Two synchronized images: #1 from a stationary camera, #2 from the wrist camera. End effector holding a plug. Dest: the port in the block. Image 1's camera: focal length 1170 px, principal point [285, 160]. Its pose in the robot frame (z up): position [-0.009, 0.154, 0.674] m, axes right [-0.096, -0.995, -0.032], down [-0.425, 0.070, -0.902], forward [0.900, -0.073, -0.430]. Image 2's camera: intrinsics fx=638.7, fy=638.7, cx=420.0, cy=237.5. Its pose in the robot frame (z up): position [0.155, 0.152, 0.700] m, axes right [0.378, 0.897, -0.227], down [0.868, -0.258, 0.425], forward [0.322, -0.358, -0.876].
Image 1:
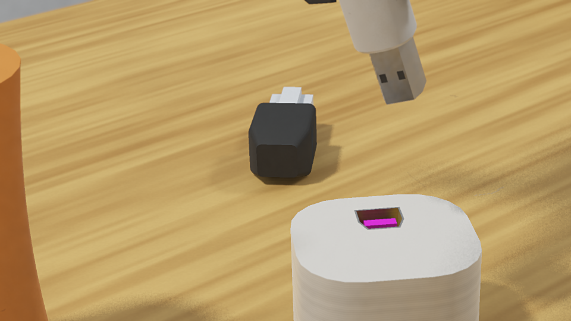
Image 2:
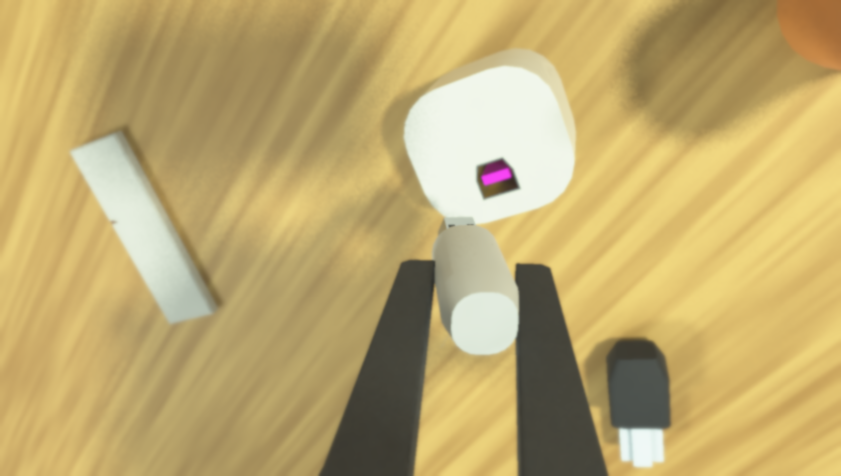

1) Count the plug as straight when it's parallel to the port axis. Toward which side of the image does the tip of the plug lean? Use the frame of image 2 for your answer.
Left

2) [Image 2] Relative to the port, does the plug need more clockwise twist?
No.

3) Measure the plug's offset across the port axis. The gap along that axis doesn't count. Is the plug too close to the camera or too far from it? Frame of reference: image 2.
Too far

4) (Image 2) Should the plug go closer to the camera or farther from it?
Closer

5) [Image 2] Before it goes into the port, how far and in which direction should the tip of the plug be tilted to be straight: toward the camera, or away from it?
11° toward the camera

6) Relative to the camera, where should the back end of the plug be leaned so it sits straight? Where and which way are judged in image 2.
Away from the camera

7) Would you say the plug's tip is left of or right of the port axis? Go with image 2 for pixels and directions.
Left

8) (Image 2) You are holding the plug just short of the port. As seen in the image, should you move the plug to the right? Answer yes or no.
Yes
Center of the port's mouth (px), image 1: [380, 218]
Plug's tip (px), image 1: [404, 94]
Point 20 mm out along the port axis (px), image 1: [380, 128]
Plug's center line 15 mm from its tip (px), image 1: [382, 24]
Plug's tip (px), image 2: [458, 234]
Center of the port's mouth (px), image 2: [495, 178]
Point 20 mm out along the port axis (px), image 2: [483, 211]
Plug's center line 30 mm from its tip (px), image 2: [477, 299]
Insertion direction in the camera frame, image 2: [0.23, -0.42, 0.88]
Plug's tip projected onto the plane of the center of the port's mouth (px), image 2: [477, 186]
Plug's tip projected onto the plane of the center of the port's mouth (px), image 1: [402, 215]

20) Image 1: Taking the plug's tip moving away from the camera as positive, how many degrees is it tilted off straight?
3°

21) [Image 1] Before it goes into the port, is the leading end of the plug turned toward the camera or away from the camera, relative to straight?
away
